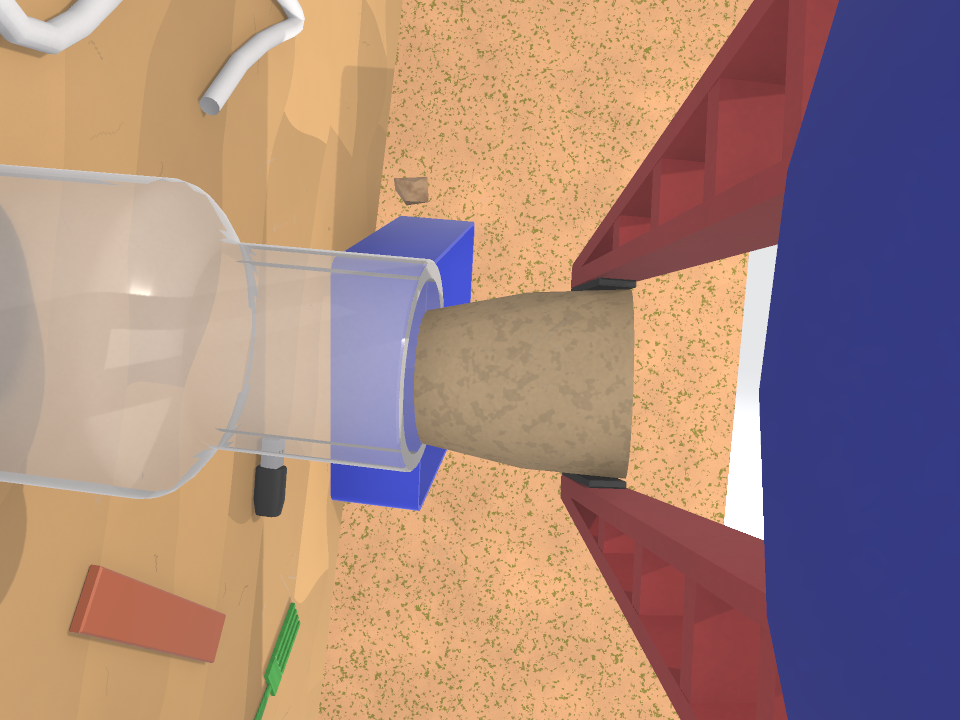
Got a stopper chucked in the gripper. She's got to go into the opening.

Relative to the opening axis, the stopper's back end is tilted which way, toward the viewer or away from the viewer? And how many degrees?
0°
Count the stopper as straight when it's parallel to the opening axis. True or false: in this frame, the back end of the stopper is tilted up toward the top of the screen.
True
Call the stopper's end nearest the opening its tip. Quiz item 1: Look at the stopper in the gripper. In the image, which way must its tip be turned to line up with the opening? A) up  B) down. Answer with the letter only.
A
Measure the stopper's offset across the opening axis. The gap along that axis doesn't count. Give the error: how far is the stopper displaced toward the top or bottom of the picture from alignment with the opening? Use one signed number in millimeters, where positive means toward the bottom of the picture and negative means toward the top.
+2 mm
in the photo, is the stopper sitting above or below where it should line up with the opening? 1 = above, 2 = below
2
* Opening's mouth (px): x=423, y=366
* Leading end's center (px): x=427, y=376
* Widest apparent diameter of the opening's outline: 176 px
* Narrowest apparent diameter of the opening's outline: 33 px
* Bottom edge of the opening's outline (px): x=414, y=453
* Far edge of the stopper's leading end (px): x=438, y=377
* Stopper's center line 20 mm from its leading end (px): x=538, y=380
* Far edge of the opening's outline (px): x=438, y=368
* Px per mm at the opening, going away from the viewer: 1.0
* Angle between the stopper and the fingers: 74°
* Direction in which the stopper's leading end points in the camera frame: [-0.99, -0.03, 0.12]
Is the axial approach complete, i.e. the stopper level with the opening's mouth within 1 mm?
Yes
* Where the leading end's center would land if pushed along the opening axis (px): x=421, y=376
